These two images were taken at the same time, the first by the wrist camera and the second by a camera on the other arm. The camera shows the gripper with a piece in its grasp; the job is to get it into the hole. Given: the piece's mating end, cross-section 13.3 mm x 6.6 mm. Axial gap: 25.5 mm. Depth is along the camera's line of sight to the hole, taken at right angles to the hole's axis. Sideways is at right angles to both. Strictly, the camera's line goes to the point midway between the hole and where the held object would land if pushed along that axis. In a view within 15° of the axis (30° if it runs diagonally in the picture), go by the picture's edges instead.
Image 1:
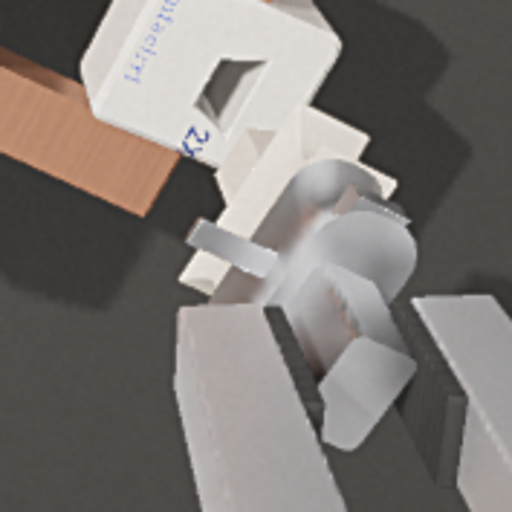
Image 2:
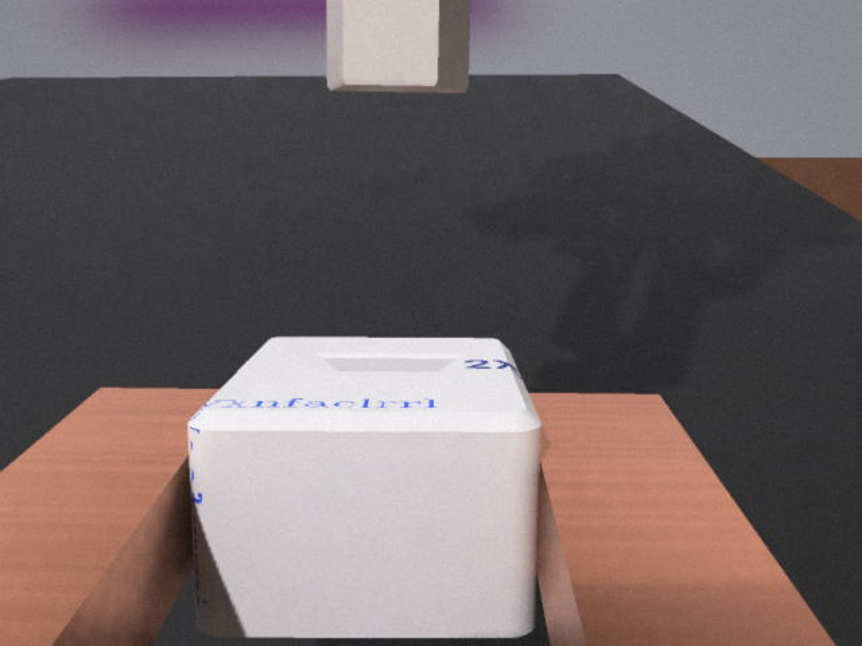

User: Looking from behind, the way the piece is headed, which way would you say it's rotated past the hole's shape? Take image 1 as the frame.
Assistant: Clockwise.
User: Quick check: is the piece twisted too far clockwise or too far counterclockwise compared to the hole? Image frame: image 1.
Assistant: clockwise
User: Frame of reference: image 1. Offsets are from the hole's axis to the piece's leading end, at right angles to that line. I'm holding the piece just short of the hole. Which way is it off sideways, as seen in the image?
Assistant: Left.
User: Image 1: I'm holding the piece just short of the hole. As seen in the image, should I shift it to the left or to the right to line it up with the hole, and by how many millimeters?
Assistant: To the right, 1.4 mm
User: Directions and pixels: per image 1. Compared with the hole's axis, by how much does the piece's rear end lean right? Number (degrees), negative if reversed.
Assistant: -1
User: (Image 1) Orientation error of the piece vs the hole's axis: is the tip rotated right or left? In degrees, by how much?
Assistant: right, 1°
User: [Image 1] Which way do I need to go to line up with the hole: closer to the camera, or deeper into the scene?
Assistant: Deeper into the scene.
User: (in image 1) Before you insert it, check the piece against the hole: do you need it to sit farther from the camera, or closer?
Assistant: Farther
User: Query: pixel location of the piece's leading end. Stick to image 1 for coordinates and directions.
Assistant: (249, 159)
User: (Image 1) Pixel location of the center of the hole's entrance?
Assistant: (227, 92)
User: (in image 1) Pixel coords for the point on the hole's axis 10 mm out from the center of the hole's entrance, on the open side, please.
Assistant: (239, 117)
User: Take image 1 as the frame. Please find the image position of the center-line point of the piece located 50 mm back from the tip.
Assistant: (333, 347)
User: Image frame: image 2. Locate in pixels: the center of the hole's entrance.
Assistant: (389, 362)
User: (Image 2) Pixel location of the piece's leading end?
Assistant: (393, 88)
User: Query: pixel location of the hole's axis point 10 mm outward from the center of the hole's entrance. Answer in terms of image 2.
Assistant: (389, 259)
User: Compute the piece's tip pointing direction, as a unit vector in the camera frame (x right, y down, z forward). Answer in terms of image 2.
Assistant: [-0.02, 0.98, 0.17]
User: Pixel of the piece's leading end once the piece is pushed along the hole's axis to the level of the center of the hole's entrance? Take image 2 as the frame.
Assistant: (394, 366)
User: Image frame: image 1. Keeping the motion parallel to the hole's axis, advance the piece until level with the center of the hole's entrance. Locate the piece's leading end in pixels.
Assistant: (216, 90)
